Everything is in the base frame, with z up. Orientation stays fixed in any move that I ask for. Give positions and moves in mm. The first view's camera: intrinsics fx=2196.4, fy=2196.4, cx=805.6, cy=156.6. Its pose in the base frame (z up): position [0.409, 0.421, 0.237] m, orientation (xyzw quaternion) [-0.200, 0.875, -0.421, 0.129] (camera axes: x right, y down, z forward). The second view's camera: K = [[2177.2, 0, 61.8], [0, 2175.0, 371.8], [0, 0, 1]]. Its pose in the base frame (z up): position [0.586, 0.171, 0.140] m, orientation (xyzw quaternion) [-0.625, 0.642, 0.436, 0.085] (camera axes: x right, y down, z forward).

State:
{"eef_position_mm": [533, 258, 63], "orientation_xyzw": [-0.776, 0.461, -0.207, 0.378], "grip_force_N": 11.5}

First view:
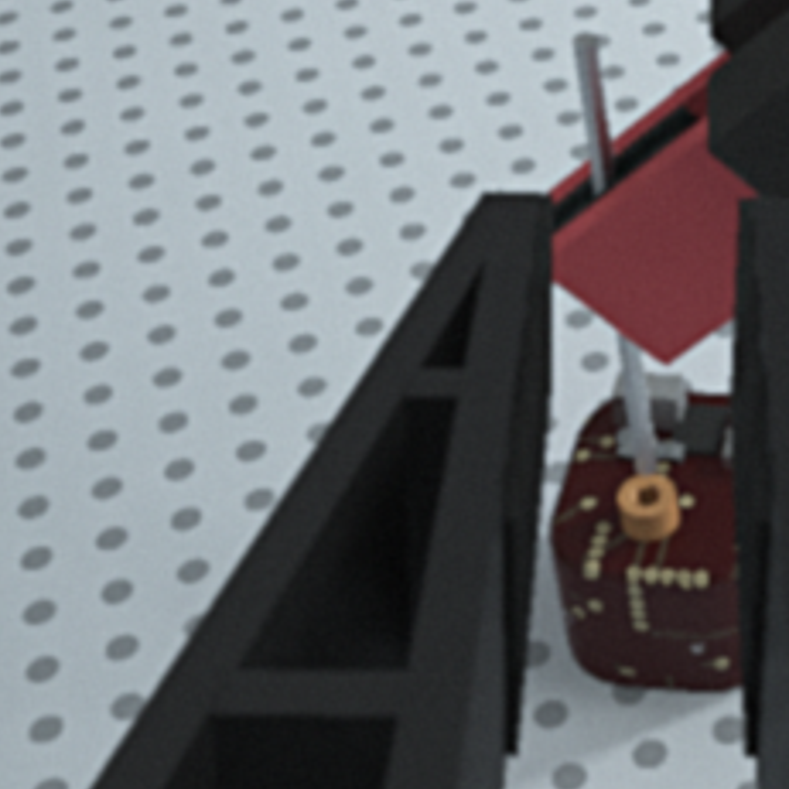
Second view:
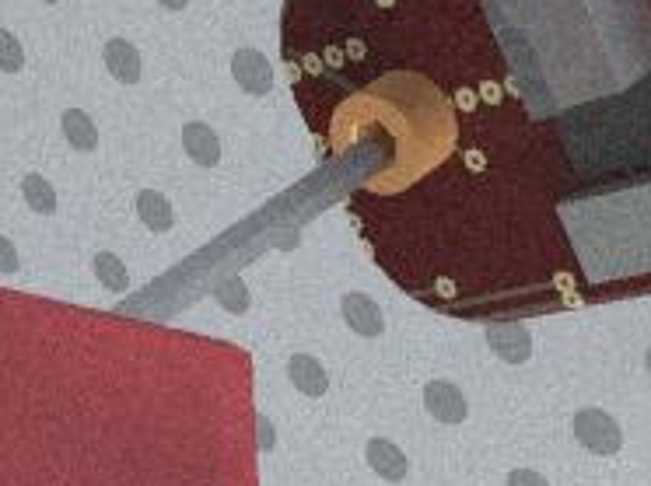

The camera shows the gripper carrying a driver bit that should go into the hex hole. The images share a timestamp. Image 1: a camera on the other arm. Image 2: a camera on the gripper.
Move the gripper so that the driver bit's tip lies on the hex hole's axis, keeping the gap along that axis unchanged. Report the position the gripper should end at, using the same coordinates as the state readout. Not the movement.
[532, 260, 63]
